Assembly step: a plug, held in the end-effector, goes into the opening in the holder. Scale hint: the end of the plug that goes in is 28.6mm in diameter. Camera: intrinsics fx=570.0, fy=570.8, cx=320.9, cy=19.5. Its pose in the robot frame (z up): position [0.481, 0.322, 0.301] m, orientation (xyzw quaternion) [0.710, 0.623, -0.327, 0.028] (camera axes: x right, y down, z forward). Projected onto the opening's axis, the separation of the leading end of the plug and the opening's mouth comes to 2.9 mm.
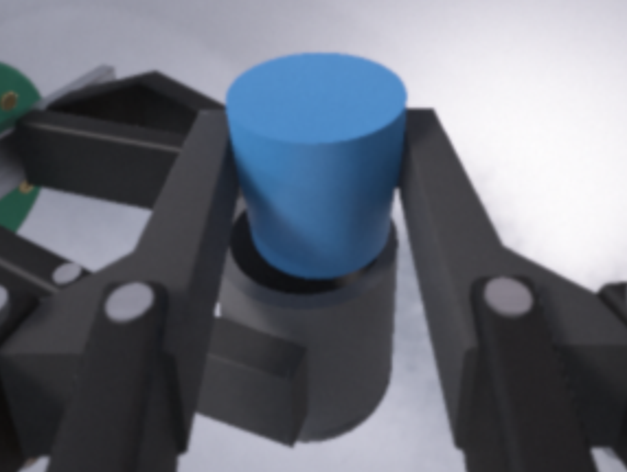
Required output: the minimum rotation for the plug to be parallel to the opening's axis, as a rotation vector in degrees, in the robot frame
[-1, -2, 0]
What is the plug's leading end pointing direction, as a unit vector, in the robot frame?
[0.67, -0.35, -0.65]
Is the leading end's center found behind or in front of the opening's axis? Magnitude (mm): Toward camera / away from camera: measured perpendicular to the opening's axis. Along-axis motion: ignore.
in front, 1.0 mm
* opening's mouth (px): [306, 233]
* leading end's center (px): [320, 224]
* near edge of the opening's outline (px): [306, 295]
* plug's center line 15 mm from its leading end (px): [318, 156]
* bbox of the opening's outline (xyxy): [229, 185, 382, 295]
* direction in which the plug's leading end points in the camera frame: [0.02, 0.93, 0.38]
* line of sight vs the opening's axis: 49 deg
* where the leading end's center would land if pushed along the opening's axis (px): [320, 236]
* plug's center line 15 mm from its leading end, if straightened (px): [319, 155]
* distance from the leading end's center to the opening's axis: 2.9 mm
